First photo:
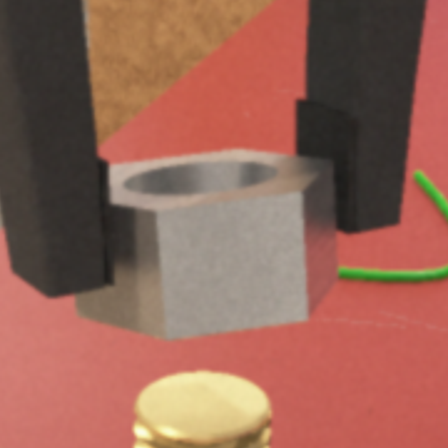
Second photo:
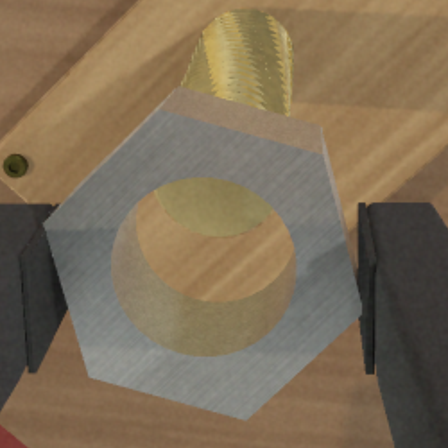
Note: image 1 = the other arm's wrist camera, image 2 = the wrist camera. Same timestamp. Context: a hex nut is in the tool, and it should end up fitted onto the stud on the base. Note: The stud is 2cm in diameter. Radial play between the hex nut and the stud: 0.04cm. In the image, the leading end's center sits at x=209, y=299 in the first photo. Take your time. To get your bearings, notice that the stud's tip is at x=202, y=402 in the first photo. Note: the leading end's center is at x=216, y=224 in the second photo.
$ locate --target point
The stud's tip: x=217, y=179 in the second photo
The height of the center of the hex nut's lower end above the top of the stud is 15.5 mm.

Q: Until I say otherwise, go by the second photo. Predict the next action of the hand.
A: Tilt the hex nut's rear end 9 deg away from the camera, pivoting on its leading end. Shift the hex nut 0.11 cm left and 0.07 cm away from the camera. Then push it straight on.
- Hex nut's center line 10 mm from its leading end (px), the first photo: x=203, y=228
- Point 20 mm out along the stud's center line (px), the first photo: x=202, y=272
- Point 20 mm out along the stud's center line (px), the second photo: x=203, y=243
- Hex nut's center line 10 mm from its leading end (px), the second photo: x=209, y=248
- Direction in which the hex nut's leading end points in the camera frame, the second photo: [0.04, -0.14, 0.99]
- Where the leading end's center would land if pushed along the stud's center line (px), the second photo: x=226, y=176
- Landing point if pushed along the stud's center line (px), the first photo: x=208, y=398
